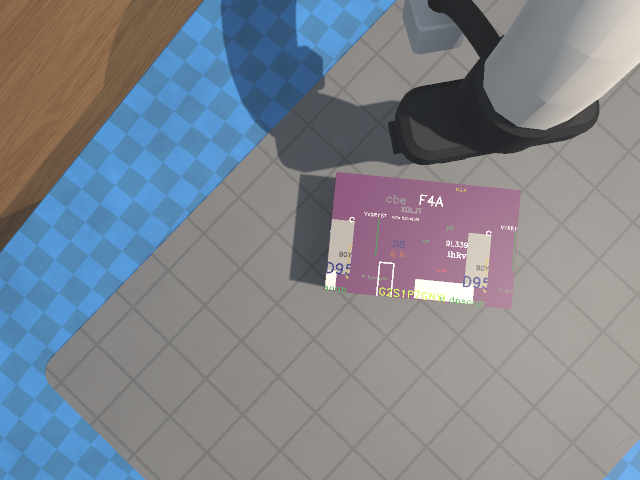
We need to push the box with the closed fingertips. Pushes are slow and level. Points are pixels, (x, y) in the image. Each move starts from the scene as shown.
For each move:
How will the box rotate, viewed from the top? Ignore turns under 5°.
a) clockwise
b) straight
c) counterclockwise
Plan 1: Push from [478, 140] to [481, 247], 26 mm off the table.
a
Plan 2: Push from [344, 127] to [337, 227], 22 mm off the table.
c
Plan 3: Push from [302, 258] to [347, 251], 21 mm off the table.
b
